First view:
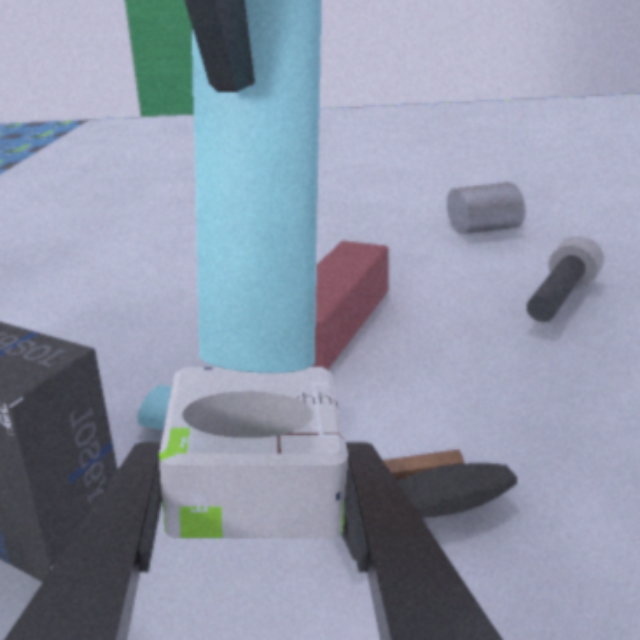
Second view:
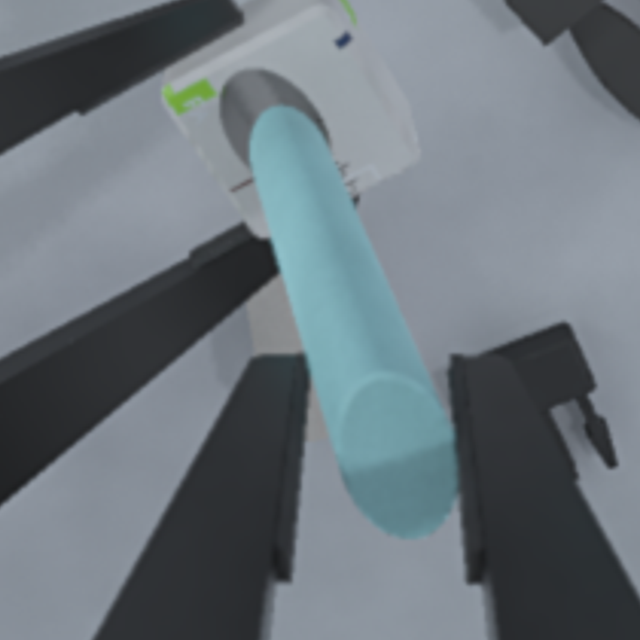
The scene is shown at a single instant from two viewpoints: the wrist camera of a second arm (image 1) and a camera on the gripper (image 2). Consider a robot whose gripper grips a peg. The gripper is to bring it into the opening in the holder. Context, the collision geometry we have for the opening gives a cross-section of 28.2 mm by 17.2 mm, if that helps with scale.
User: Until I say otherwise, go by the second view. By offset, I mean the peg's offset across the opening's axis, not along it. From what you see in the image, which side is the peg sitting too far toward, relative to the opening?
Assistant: The right
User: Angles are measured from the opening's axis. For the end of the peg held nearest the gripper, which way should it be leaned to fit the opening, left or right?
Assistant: left
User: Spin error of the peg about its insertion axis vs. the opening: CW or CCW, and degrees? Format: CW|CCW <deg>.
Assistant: CW 13
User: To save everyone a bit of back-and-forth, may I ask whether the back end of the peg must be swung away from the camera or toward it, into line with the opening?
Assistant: Away
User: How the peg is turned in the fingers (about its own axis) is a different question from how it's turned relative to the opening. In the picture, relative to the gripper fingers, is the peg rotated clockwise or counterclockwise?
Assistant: It's rotated counterclockwise.
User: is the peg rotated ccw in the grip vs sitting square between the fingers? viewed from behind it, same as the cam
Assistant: yes
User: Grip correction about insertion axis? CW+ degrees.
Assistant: +16°
